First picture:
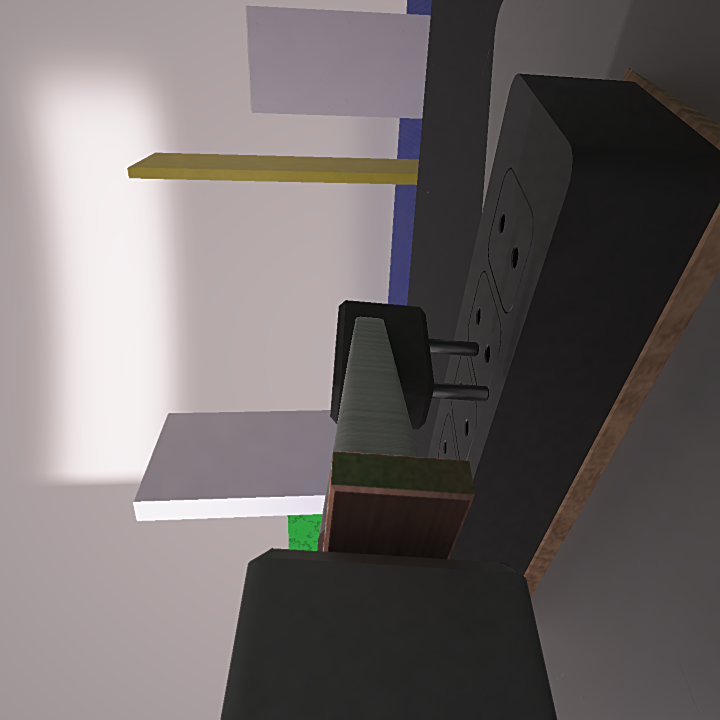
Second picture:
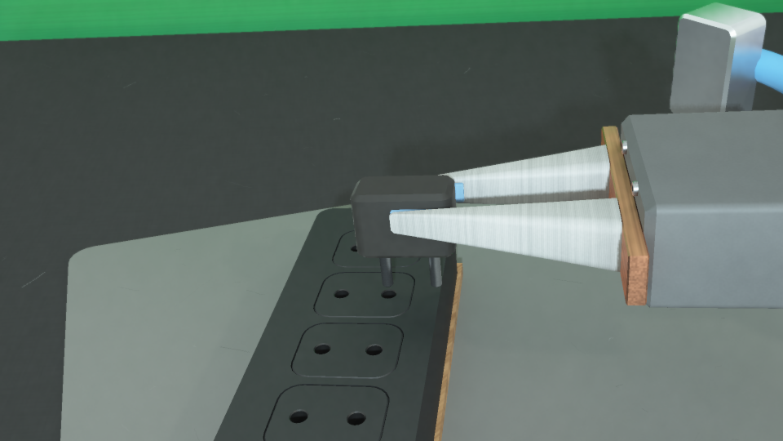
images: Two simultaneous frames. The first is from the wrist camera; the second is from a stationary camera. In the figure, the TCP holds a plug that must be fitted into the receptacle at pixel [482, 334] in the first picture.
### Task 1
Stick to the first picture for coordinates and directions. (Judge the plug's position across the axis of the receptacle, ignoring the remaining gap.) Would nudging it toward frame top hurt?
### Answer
No

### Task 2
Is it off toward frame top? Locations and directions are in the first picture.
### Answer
No

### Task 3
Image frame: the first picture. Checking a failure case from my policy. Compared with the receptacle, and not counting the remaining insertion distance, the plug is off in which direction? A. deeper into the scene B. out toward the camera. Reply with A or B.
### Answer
B

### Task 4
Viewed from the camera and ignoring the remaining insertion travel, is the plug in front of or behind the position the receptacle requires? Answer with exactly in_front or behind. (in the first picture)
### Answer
in_front

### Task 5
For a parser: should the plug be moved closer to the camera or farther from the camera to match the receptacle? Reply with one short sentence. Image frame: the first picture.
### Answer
It should be moved farther from the camera.

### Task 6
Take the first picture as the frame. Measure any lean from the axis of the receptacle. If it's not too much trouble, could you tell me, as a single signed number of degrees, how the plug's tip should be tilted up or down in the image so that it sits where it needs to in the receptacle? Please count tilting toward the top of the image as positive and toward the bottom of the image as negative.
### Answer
+2°

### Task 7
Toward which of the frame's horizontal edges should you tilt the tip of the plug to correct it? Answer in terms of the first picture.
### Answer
Toward the top edge

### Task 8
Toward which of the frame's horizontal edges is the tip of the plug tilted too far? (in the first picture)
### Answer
Toward the bottom edge
